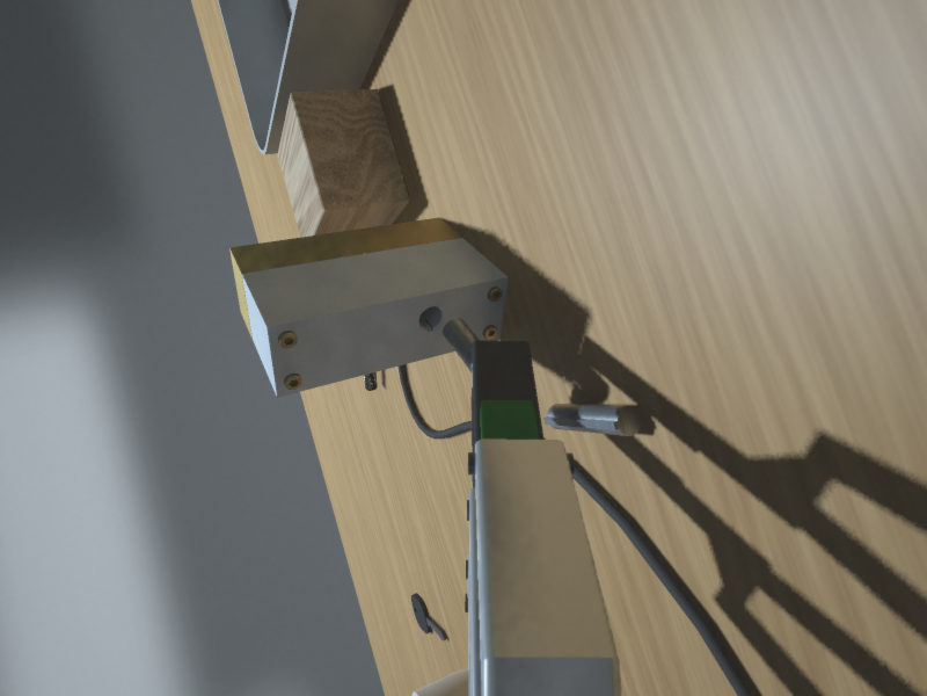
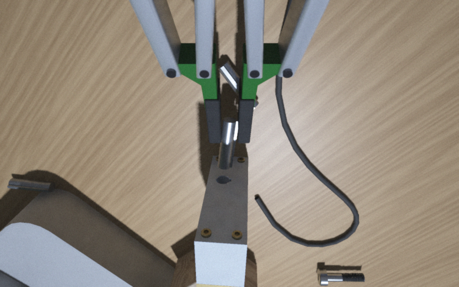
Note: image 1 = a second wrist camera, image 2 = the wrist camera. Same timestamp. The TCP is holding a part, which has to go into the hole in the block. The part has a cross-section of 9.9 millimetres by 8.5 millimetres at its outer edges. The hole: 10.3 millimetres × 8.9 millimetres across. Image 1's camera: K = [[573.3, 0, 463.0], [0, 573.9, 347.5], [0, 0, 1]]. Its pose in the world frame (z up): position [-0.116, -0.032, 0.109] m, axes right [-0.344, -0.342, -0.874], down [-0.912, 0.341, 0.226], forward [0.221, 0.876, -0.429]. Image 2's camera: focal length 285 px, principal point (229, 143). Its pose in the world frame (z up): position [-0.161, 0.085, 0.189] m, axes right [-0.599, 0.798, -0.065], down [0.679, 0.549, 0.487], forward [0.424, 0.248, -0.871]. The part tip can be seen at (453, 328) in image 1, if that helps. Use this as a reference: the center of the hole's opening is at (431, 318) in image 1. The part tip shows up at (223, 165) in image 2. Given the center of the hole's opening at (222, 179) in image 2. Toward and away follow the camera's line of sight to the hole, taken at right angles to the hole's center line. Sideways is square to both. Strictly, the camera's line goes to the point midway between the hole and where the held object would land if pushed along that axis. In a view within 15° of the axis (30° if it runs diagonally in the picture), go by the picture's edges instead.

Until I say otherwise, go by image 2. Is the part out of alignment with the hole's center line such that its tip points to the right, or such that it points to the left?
left
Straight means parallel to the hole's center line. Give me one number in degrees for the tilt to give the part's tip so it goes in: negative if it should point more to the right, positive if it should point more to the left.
-6°
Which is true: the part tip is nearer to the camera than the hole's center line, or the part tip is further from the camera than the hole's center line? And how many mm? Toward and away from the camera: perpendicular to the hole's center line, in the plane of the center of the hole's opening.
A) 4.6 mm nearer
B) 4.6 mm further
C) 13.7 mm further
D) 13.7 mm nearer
B
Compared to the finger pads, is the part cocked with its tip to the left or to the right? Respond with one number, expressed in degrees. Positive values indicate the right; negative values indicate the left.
-7
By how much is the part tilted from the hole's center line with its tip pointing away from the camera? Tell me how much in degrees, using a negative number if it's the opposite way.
0
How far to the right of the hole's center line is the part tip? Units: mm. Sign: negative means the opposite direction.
+0.5
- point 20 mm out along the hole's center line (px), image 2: (223, 154)
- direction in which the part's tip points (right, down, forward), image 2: [-0.12, 0.86, 0.49]
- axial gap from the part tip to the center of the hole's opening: 8.1 mm
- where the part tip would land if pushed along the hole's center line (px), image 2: (223, 175)
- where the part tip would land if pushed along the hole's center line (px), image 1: (443, 316)
